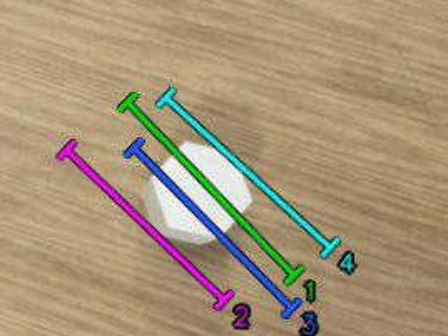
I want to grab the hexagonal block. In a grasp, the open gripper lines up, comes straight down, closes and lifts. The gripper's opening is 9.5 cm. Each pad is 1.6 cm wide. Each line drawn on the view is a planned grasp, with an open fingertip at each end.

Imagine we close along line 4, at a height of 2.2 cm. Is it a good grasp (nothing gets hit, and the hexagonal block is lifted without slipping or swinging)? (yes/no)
no
